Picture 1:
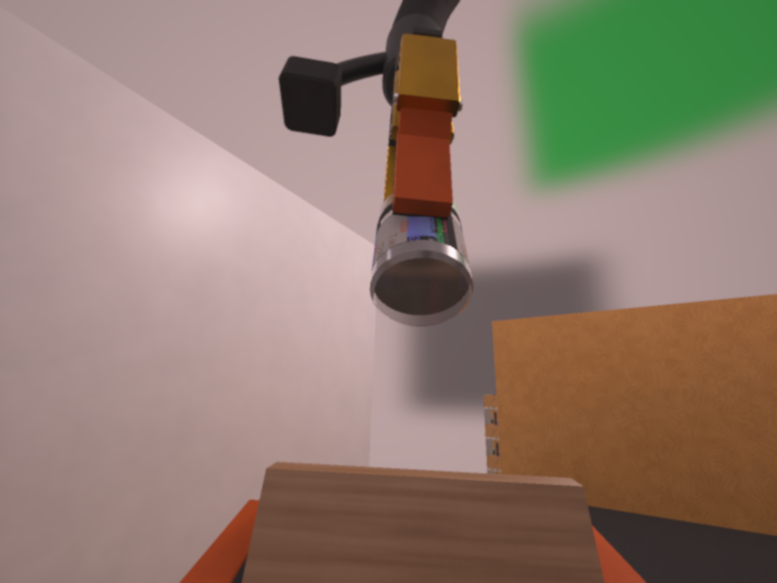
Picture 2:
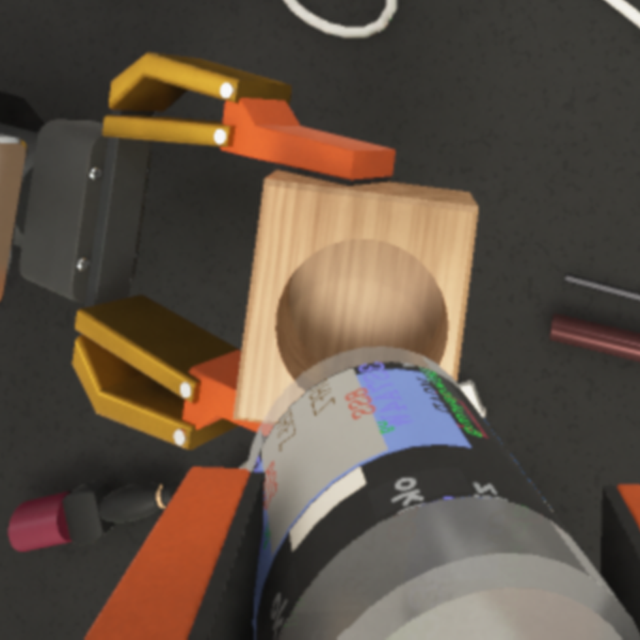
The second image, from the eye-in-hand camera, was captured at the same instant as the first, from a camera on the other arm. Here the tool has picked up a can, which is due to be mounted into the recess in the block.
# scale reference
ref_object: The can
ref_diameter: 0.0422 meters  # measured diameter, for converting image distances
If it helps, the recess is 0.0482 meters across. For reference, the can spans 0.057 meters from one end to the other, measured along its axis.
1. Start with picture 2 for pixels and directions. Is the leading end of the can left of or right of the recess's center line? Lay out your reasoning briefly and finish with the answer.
Leading end at [365, 460], recess at [361, 326]
Gap along the axis ≈ 67.1 mm
Pushed straight in, it lands at [377, 327]
Its miss has a component of 15.2 px right
Scale that way ≈ 3.61 px/mm
Offset = 15.2 / 3.61 = 4.2 mm
Answer: right

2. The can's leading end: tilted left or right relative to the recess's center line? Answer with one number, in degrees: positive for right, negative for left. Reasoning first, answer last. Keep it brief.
Leading end at [365, 460]
30 mm back along its center line: [410, 582]
If it were straight, that would be at [355, 581]
The difference has a component of 54.9 px right
At about 7.34 px/mm, that's 54.9 / 7.34 = 7.5 mm
Its back end leans asin(7.5 / 30) = 14° that way, so its leading end points left
Answer: -14
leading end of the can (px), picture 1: [421, 295]
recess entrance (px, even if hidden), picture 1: [423, 483]
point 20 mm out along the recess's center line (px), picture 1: [423, 412]
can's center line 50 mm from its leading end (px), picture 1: [418, 227]
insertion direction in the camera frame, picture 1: [-0.05, 0.83, -0.55]
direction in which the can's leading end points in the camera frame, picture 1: [-0.04, 0.67, -0.74]
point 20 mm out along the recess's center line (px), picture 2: [357, 354]
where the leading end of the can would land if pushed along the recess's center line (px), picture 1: [421, 484]

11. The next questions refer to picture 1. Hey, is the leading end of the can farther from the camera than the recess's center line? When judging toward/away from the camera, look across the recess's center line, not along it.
yes

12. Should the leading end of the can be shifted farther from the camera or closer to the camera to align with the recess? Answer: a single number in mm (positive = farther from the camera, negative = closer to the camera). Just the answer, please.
-4.2
